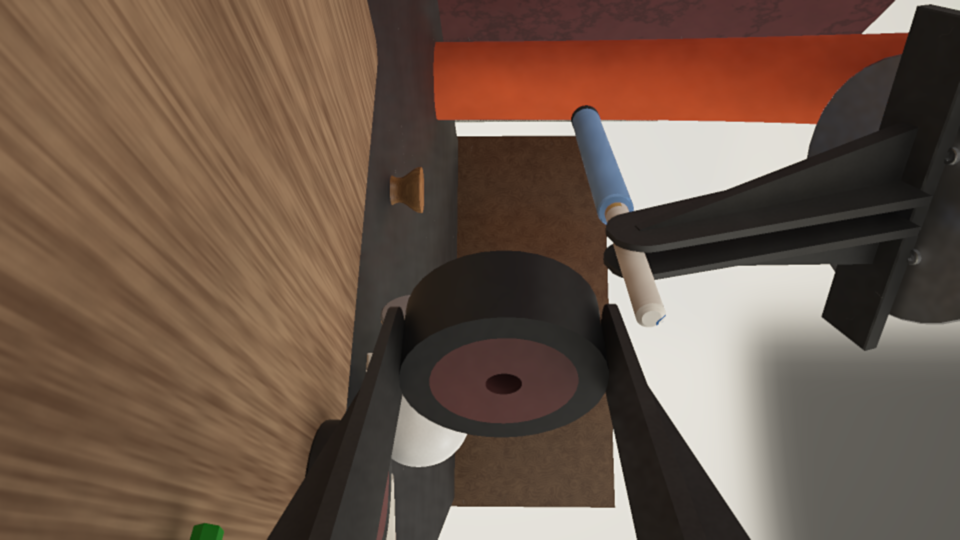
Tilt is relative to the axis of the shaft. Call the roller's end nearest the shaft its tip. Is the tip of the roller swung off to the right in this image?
Yes.
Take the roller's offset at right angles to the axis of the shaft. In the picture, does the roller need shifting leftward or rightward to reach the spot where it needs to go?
It needs shifting rightward.
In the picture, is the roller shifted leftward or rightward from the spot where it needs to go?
It's shifted leftward.
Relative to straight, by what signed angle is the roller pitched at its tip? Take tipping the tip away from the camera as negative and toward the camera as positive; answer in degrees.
+13.4°
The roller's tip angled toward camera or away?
toward
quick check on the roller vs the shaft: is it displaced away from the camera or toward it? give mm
toward the camera, 11.9 mm
